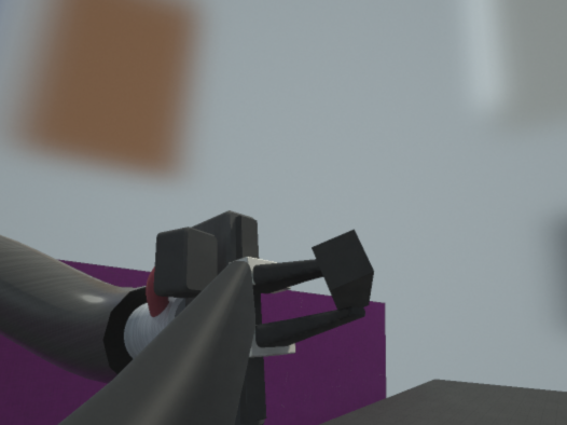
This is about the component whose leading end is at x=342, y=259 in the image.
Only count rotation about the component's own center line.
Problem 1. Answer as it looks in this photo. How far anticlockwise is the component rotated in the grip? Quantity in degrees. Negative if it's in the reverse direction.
17
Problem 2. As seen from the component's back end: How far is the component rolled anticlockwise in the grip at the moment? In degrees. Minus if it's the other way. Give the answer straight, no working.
-17
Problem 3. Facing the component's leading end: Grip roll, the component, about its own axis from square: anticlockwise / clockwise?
anticlockwise
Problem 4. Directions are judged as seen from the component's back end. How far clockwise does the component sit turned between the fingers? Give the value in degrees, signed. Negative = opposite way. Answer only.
17
